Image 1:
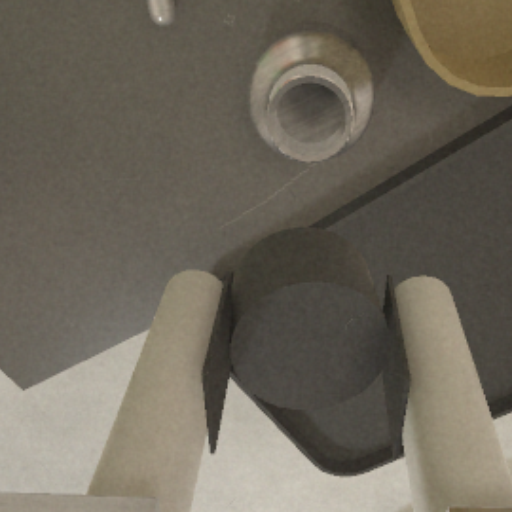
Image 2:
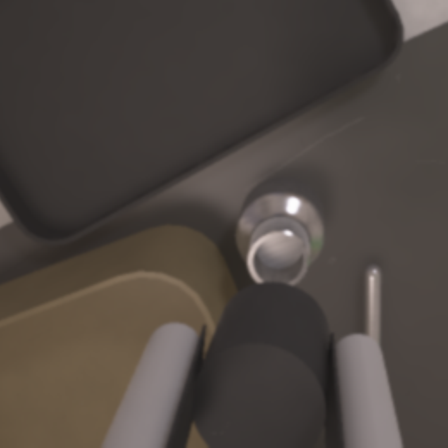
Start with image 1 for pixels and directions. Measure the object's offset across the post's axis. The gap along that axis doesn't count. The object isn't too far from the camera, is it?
Yes, it is.
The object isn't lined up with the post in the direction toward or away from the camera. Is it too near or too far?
Too far
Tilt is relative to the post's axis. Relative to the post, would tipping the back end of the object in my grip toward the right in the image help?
No
